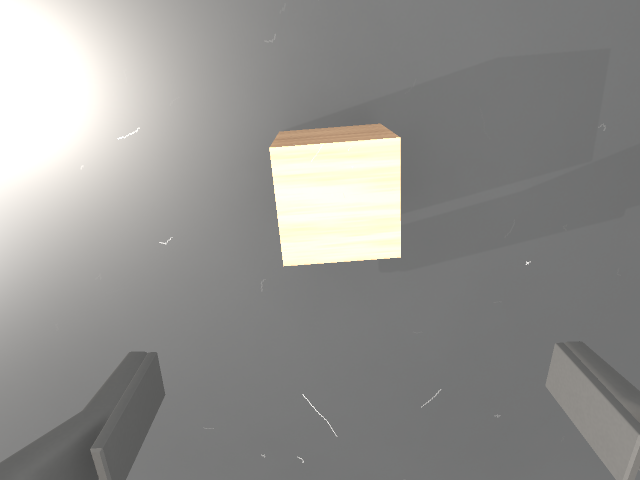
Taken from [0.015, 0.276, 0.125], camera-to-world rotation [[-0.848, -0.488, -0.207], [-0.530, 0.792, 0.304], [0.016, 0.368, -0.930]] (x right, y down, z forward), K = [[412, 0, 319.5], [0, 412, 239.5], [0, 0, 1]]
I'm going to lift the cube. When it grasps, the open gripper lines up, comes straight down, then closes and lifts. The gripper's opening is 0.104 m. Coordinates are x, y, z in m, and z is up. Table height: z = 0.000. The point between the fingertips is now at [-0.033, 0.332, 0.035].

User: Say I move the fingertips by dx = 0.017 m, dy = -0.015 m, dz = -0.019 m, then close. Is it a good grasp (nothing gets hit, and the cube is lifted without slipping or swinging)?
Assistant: No
